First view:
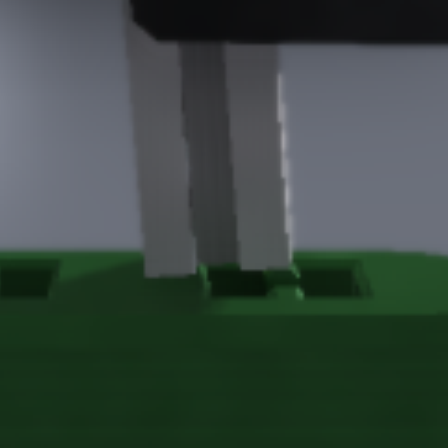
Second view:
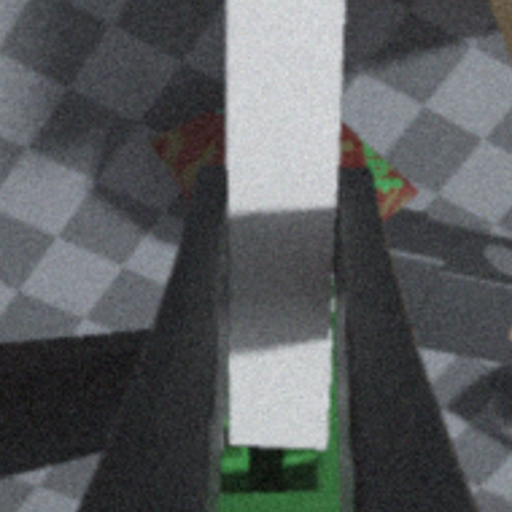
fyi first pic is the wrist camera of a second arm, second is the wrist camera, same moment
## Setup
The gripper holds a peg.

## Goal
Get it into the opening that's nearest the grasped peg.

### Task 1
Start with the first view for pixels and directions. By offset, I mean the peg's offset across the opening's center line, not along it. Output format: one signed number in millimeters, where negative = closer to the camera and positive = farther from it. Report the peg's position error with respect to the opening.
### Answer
1.6
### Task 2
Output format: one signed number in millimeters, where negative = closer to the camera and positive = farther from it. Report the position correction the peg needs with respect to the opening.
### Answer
-1.6
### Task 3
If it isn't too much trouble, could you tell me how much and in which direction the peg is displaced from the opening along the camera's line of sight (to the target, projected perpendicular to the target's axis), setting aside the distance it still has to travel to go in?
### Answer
1.6 mm away from the camera
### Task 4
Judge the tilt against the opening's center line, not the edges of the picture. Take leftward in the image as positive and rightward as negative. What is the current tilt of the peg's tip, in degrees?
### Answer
-5°
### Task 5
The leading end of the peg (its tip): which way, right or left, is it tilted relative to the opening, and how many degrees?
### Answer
Right, 5°
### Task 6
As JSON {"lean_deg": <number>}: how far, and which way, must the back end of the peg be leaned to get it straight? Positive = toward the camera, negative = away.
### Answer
{"lean_deg": 3}
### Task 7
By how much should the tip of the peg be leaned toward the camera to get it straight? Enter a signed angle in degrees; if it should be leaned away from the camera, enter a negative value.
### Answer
-3°
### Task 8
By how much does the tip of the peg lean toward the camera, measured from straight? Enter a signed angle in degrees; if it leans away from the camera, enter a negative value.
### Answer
3°
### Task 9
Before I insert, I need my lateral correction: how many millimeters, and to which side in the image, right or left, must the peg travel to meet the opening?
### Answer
4.7 mm, right
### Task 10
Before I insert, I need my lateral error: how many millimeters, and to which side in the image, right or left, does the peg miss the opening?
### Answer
4.7 mm, left
